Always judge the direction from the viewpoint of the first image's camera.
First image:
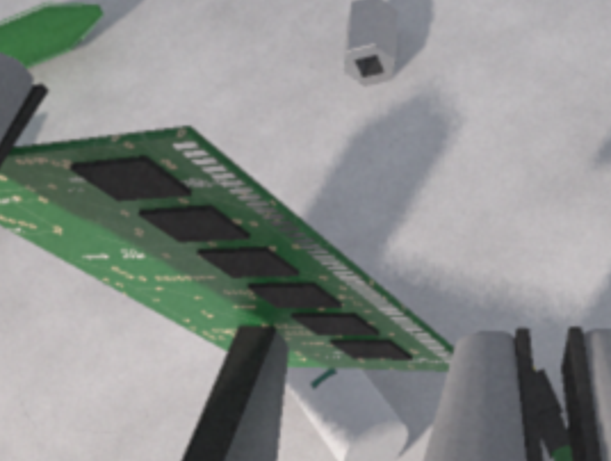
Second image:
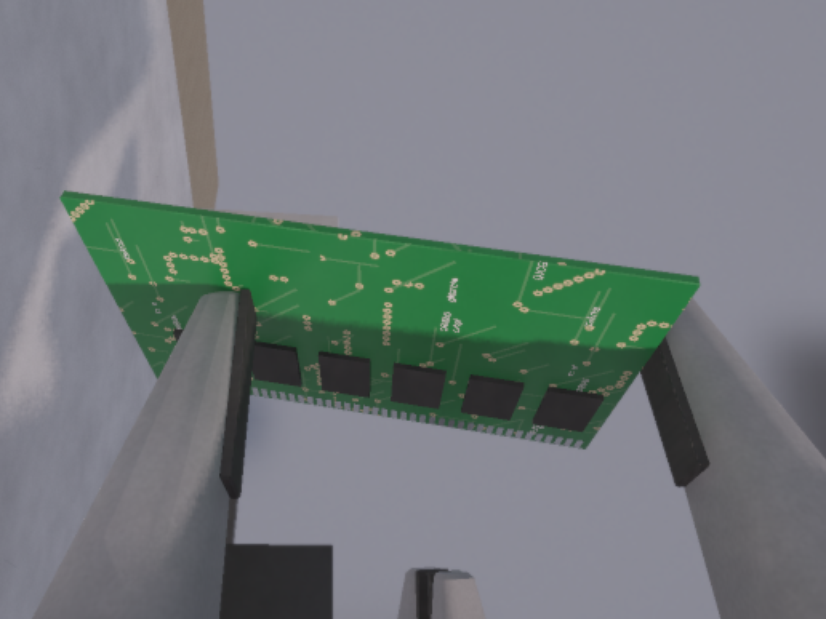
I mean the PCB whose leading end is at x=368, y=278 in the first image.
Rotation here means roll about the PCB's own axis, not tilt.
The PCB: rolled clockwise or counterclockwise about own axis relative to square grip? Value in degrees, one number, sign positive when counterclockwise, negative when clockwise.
11

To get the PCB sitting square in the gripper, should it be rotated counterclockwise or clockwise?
clockwise
